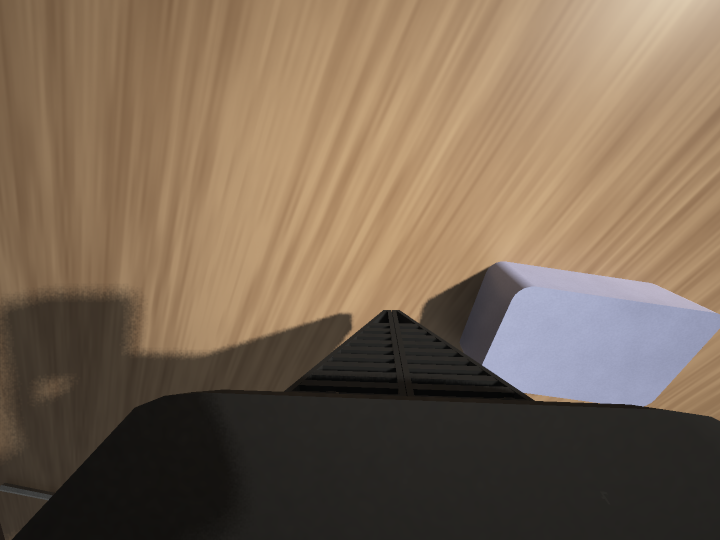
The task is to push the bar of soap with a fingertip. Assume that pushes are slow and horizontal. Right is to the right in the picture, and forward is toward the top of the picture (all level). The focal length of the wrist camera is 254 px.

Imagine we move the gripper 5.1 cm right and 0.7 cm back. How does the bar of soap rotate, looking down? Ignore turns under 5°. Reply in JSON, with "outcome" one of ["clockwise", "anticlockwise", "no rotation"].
{"outcome": "no rotation"}
